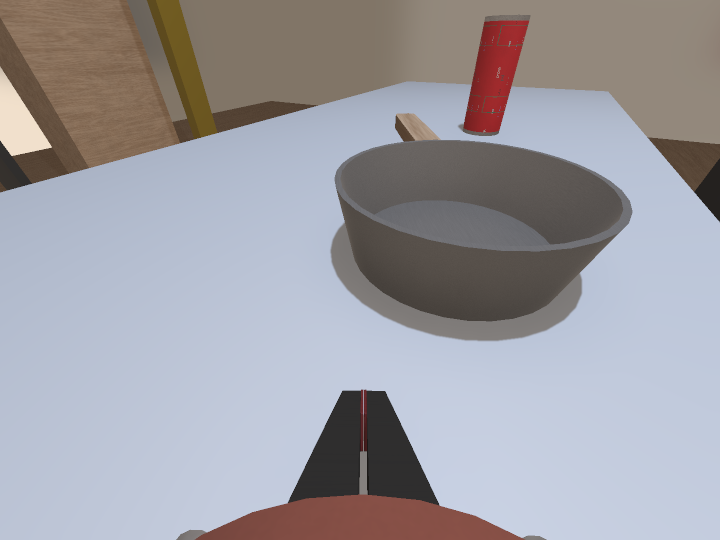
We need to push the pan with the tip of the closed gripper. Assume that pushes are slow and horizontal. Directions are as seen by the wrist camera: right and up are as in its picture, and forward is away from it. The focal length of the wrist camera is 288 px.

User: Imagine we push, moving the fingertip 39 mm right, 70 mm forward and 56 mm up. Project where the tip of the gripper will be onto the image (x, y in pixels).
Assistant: (427, 256)

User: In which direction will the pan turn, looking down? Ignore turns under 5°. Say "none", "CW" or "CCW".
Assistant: none

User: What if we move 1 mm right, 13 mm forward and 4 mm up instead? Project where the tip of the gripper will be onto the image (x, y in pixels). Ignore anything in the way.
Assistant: (365, 381)
